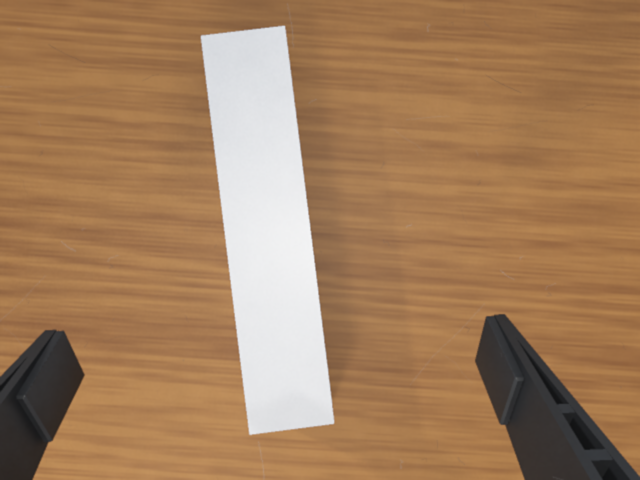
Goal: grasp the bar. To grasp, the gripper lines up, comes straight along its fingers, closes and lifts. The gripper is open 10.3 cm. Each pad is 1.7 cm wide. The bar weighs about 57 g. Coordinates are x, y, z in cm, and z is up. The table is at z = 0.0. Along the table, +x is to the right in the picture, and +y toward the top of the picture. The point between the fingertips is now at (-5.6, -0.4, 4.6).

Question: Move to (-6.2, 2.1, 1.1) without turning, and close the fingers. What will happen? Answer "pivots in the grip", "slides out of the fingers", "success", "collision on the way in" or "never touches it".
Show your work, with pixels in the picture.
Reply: Open fingertips: (112, 250) and (420, 240)
Their height above the table: 1.1 cm
Way in: clear.
The fingers overlap it by 1.5 cm from their tips.
Width at the pads: 2.7 cm
Once gripped, the pads press on it head-on.
Weight: about 57 g
Center of mass: (270, 229)
The pads can hold that.
Answer: success
